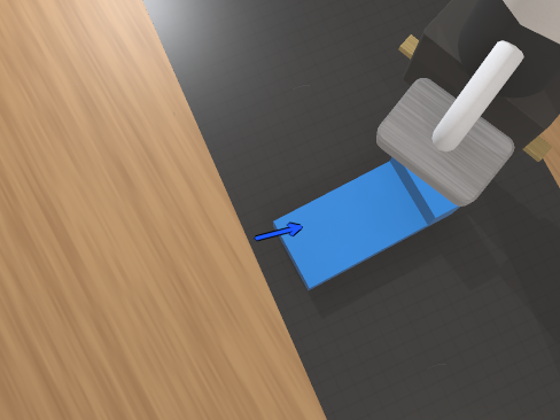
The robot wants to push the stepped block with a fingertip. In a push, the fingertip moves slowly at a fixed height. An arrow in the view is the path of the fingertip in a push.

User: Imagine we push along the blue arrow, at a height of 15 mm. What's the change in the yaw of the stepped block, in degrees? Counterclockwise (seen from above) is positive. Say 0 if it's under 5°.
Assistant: 0
